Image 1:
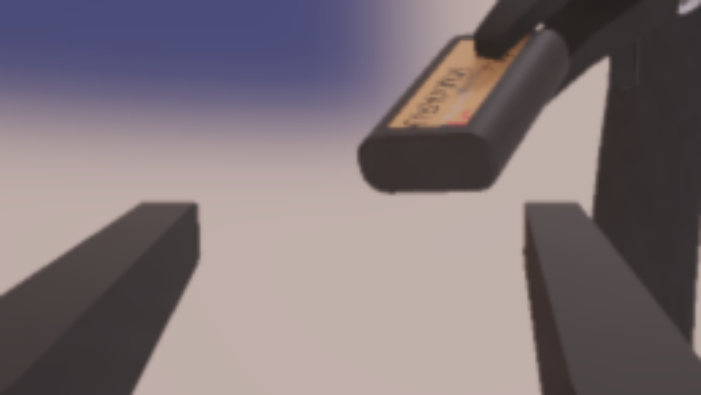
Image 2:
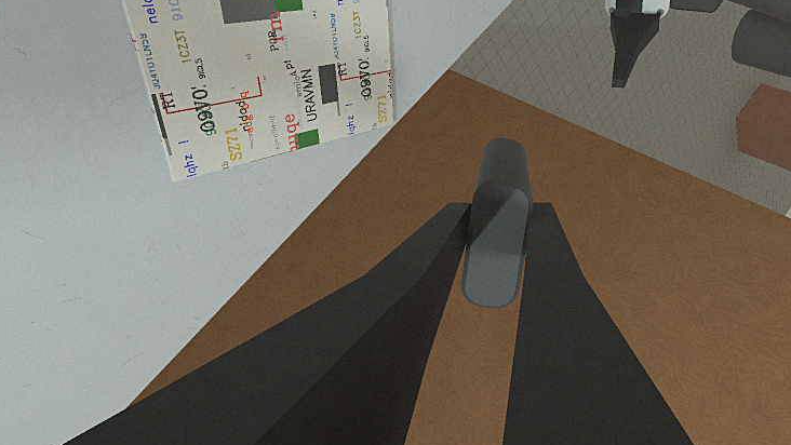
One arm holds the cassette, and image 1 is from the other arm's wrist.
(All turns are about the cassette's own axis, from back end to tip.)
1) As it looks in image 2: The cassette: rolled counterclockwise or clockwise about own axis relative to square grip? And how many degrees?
clockwise, 9.4°

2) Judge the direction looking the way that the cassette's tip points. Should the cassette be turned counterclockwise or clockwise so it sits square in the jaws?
counterclockwise
